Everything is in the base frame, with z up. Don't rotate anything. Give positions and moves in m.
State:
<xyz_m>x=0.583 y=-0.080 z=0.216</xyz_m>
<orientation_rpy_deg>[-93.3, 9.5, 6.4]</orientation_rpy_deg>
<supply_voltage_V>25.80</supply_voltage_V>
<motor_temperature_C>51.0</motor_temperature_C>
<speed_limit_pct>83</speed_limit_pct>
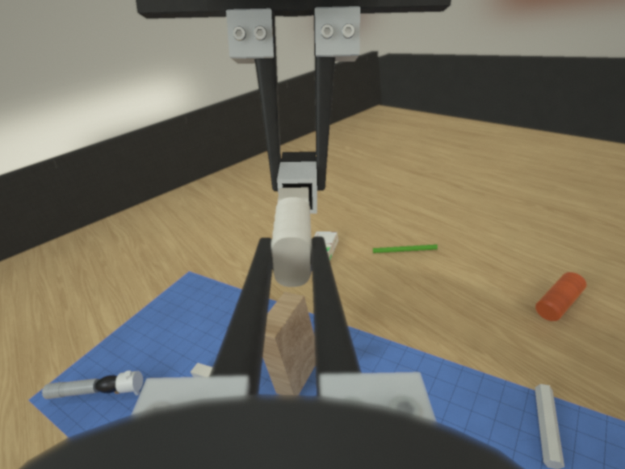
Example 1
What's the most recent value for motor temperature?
51.0 C
